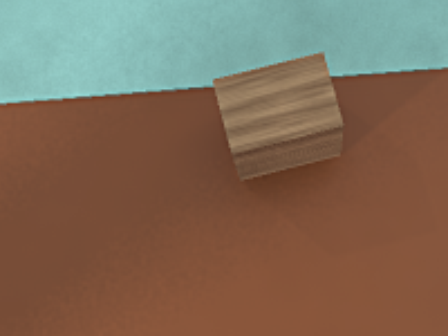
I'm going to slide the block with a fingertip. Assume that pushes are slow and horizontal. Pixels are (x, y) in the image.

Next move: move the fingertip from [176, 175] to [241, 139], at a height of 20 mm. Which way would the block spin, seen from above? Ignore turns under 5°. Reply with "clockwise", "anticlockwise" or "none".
none
